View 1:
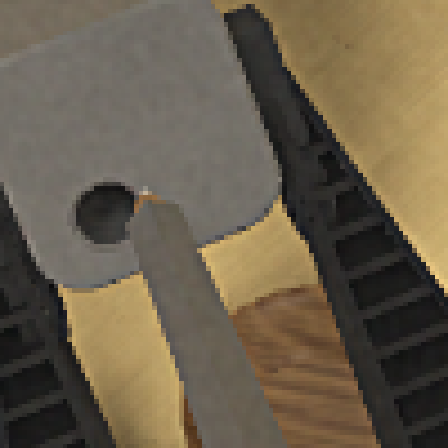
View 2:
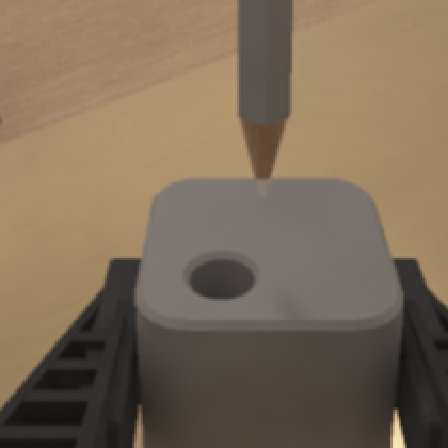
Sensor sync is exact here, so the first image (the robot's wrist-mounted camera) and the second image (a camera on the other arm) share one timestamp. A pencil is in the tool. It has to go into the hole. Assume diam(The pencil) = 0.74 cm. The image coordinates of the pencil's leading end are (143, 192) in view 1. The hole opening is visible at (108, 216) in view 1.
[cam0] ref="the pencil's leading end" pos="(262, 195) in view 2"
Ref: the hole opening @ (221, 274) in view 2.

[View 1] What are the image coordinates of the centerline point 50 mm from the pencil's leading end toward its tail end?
(217, 378)
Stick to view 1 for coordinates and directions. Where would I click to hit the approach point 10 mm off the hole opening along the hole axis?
(118, 245)
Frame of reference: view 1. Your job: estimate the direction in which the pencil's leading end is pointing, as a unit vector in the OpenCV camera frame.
[-0.21, -0.26, 0.94]
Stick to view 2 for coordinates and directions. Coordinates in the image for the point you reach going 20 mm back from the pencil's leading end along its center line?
(264, 49)
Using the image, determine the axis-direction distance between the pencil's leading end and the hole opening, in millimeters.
8.4 mm
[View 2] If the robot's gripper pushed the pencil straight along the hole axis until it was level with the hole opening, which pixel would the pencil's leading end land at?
(261, 252)
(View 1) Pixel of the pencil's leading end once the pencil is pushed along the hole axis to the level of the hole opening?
(134, 169)
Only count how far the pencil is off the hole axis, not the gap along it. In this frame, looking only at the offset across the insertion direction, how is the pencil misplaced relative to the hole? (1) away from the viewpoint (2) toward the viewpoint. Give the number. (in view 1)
2
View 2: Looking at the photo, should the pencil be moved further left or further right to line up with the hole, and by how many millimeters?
Further left, 5.1 mm
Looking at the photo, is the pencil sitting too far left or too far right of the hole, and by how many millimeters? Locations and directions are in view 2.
Too far right, 5.1 mm
